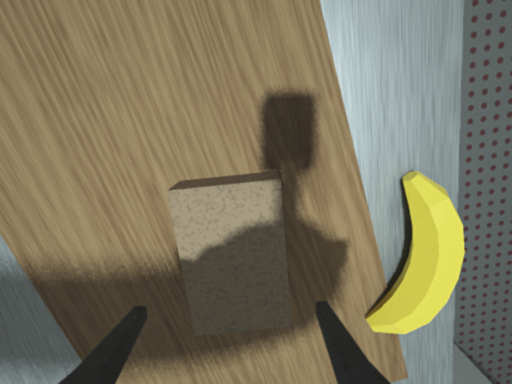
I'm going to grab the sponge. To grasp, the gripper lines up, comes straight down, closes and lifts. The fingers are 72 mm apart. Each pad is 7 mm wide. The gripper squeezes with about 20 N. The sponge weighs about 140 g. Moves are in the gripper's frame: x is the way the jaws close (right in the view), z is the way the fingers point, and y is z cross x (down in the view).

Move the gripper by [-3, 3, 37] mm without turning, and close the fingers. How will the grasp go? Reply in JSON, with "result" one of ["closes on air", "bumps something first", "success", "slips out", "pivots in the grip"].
{"result": "closes on air"}

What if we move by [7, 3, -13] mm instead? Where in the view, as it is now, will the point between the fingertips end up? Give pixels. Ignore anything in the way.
[248, 338]

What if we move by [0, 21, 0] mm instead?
[233, 349]

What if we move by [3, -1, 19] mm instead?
[241, 281]

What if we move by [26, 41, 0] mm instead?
[291, 382]
